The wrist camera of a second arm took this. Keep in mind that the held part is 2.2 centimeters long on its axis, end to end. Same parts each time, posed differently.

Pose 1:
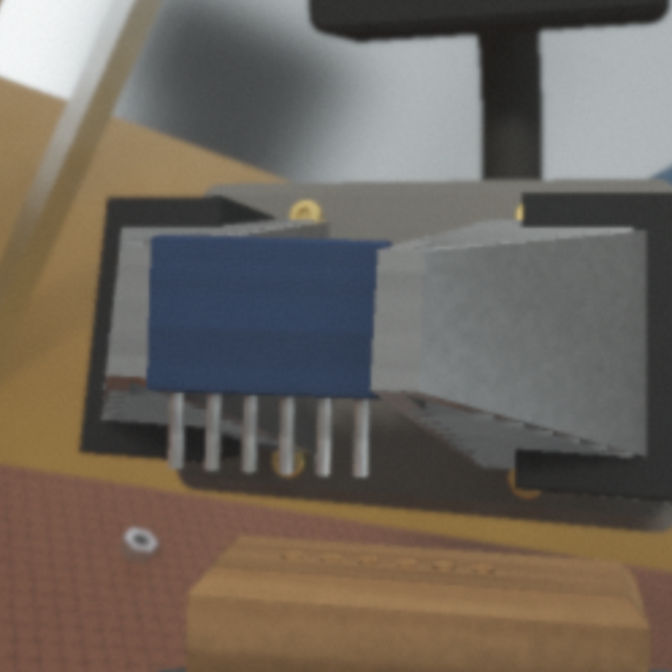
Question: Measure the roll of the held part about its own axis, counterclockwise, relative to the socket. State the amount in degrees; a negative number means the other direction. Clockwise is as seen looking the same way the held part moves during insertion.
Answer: 3.5
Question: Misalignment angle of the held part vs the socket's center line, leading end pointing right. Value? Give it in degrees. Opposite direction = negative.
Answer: 0.0
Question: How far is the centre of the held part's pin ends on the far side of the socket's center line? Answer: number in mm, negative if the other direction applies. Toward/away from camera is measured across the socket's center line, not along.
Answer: 3.4
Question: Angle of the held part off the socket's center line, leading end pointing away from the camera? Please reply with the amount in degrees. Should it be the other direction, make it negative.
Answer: 0.0
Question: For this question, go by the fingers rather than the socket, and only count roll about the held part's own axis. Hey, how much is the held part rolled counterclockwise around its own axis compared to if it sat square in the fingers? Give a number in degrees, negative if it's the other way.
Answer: 13.8
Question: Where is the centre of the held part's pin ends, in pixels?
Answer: (267,470)
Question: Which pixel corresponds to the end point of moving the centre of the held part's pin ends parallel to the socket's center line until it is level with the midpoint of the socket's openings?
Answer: (265,548)

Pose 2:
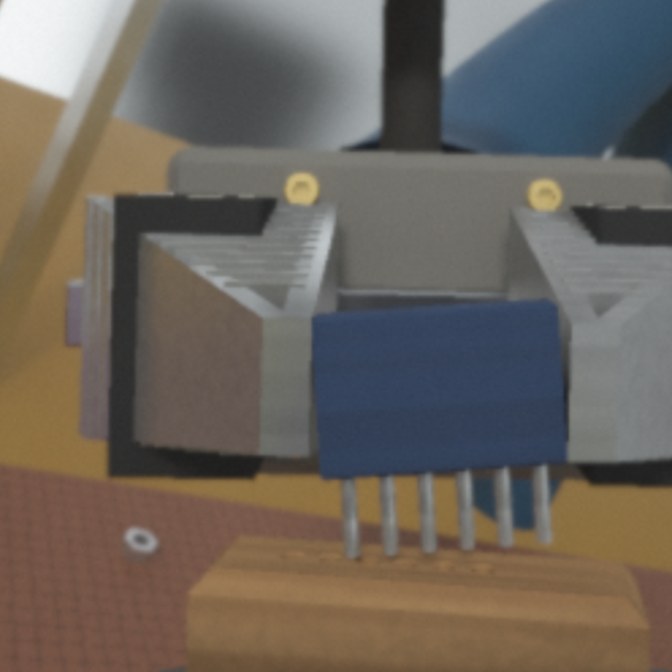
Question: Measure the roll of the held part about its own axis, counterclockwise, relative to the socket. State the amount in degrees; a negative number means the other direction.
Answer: 8.0
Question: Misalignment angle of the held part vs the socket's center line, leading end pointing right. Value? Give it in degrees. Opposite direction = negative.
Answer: 5.1
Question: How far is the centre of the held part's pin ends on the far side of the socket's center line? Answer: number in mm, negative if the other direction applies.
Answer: -0.1
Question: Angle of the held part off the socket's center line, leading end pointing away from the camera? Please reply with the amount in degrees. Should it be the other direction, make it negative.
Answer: -0.3
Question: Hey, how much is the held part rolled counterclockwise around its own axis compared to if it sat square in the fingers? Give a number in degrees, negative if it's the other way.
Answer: 0.0
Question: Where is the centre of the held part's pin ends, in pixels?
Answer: (448,548)
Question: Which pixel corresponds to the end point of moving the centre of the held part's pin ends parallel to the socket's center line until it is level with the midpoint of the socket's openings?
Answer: (447,565)

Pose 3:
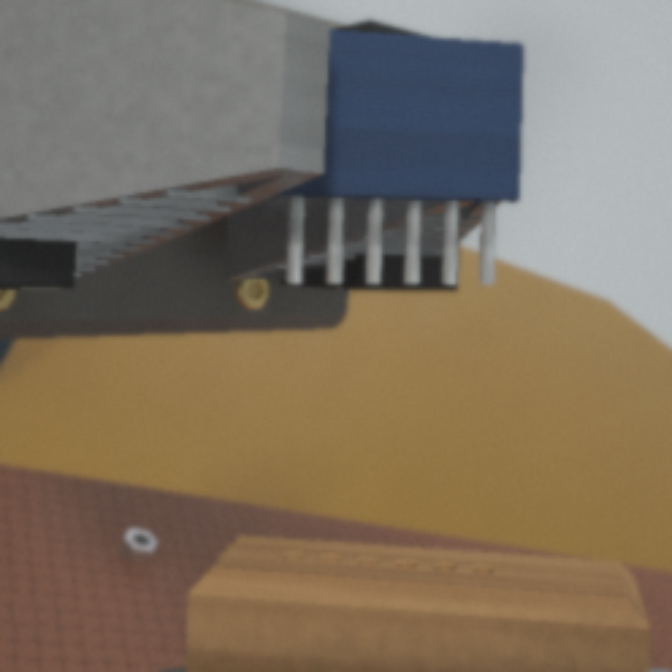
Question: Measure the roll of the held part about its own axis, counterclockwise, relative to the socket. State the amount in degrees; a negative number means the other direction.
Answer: 19.1
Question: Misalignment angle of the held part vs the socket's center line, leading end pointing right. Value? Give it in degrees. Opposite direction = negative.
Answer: 0.0
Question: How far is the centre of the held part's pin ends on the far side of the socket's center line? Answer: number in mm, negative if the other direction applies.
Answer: -1.7
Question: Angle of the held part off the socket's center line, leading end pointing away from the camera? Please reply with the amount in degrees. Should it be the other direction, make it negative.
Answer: 0.0
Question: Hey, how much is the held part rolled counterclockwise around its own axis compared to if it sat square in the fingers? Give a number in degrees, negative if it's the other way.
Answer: -30.8
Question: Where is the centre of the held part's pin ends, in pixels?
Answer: (392,282)
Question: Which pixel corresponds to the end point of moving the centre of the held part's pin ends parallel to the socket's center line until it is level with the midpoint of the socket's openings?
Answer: (384,570)

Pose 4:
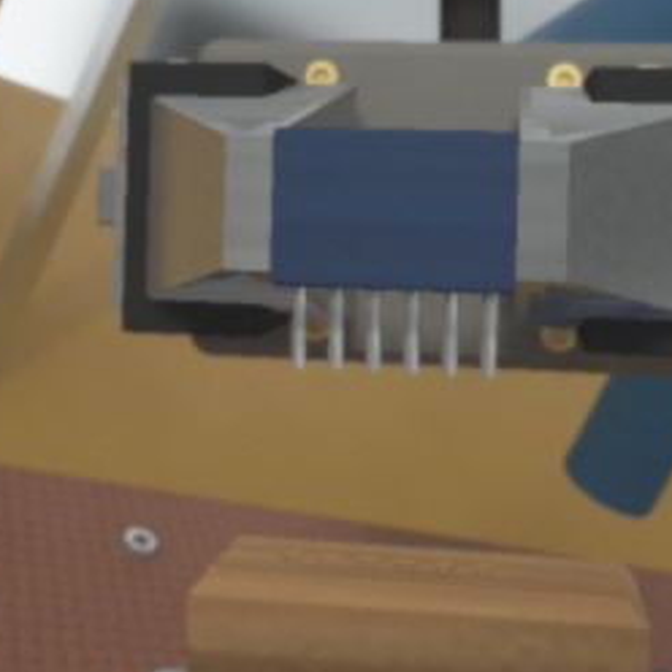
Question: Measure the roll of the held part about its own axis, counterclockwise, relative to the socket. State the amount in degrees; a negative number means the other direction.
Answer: 0.0
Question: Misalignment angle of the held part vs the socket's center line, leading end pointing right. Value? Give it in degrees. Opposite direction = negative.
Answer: 0.0
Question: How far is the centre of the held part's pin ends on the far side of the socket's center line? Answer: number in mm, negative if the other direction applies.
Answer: 0.0
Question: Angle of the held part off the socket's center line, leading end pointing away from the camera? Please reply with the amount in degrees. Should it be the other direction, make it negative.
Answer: 0.0
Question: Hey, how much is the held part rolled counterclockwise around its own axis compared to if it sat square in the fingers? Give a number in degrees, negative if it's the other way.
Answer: 0.0
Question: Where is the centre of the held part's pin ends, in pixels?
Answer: (392,370)
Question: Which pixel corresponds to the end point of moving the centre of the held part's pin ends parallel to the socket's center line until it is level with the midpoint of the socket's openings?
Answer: (386,562)

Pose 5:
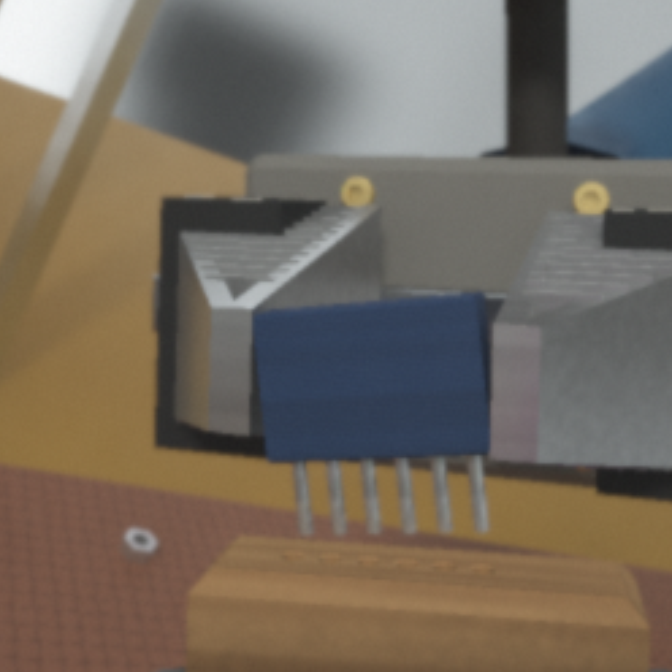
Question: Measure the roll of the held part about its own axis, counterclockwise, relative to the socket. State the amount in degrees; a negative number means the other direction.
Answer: -8.2
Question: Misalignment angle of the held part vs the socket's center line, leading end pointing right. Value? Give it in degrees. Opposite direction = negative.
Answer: 7.8
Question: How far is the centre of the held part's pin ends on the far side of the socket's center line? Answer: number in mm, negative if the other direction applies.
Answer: 3.9
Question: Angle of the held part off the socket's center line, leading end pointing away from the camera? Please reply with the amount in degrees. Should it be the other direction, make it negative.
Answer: -0.9
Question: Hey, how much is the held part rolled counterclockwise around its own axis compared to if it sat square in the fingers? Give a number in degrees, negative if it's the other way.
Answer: 0.1
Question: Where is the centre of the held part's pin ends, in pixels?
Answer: (392,531)
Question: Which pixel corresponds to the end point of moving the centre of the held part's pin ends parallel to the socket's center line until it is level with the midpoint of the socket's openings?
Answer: (391,546)
